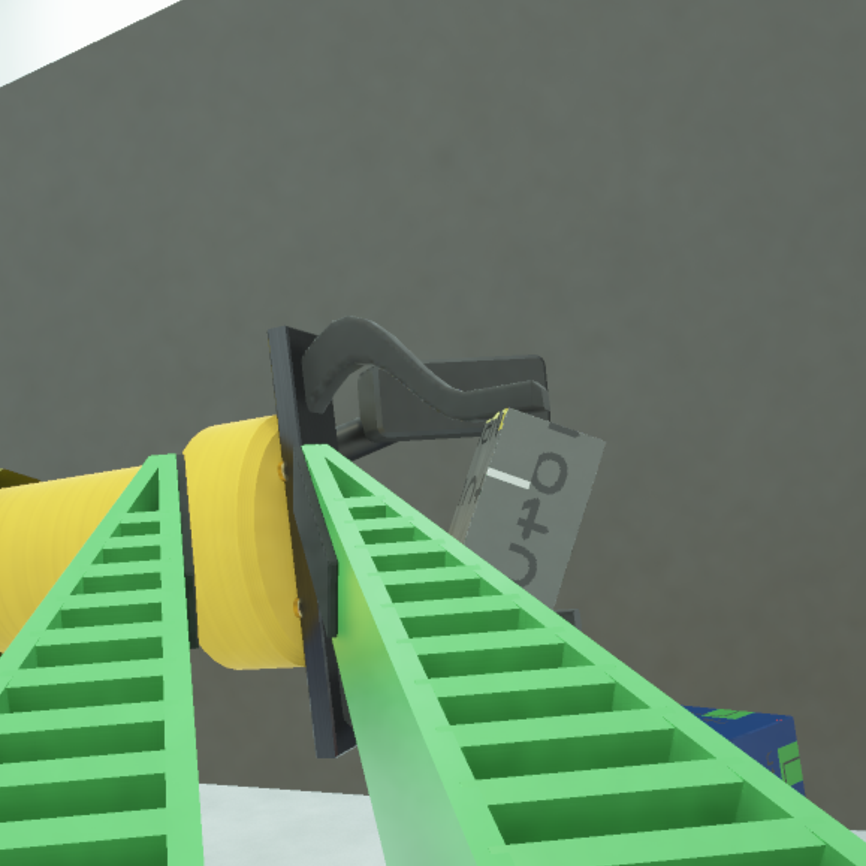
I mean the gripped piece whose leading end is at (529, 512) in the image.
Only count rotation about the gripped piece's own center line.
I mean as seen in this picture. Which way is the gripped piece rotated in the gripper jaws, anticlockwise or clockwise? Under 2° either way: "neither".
clockwise
